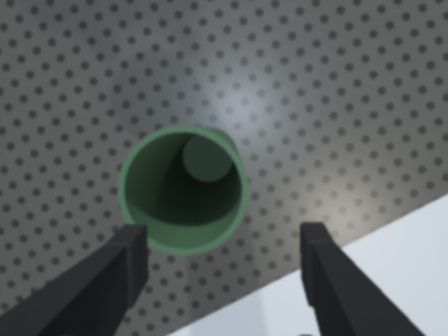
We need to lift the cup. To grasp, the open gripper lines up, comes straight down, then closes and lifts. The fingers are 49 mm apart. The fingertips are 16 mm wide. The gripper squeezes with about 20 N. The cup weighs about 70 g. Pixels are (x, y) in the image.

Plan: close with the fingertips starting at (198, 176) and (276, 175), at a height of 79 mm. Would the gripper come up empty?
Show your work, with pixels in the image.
Way in: clear.
The fingers overlap it by 36 mm from their tips.
Width at the pads: 5 mm
Once gripped, the pads press on it about 10° from head-on.
Weight: about 70 g
Center of mass: (198, 169), 31 mm horizontally from the middle of where it's gripped
The pads can hold that.
Answer: No
